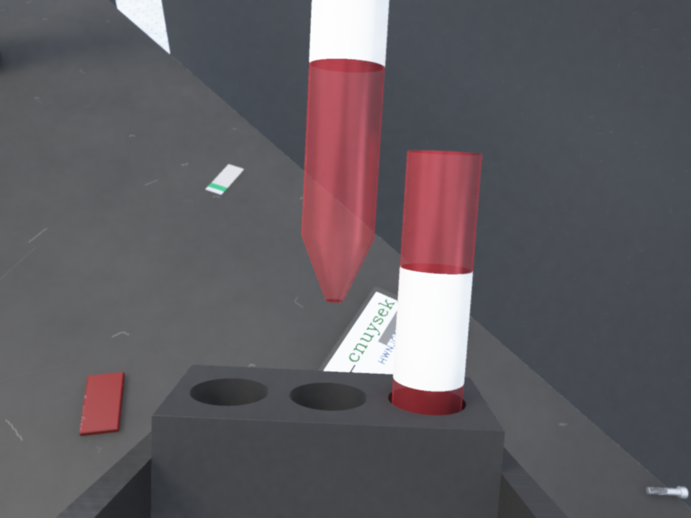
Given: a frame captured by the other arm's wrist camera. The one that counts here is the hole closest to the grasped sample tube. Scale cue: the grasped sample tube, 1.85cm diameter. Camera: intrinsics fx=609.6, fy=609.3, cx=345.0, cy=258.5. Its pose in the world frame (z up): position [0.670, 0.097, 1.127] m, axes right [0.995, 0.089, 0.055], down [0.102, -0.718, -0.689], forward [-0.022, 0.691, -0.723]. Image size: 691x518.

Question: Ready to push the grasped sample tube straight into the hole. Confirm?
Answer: Yes. It's lined up and straight, so slide it straight in.
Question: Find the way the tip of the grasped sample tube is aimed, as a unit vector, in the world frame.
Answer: [0.04, -0.63, -0.78]
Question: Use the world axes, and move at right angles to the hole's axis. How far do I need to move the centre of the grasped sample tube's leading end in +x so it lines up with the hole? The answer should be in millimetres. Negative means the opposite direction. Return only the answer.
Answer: 0
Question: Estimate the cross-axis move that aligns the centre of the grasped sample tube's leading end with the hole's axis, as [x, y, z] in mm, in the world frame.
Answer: [-0.4, 0.4, -0.3]
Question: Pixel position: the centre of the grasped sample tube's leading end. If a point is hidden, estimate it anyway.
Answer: (334, 300)
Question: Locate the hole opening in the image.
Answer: (328, 395)
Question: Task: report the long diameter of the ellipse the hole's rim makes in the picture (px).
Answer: 78
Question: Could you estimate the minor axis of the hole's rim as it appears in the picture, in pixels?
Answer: 28
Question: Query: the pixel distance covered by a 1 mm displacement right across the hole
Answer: 3.8
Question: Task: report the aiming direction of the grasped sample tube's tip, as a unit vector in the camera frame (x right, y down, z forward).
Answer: [-0.06, 0.99, 0.13]
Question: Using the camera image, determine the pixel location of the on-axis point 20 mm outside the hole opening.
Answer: (332, 322)
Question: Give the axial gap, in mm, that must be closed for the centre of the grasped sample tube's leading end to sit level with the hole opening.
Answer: 26 mm
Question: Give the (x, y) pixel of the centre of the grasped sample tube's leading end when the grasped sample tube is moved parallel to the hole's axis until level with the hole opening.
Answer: (329, 396)
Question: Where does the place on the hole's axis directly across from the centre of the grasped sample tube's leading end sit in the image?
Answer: (333, 300)
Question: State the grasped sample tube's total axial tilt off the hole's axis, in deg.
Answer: 0
